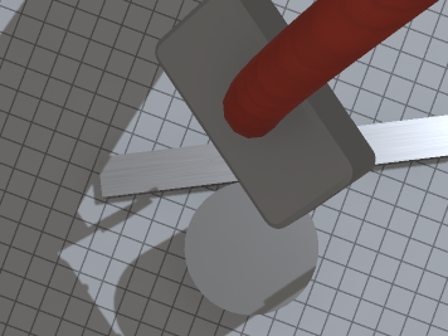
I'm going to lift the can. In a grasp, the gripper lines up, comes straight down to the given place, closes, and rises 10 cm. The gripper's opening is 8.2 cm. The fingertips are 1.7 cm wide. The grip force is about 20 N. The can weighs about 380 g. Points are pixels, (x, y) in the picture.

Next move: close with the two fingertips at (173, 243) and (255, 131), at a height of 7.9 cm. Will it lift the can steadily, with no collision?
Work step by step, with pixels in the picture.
Way in: clear.
The fingers overlap it by 3.1 cm from their tips.
They only catch its edge, so the first finger pushes it aside.
Answer: No
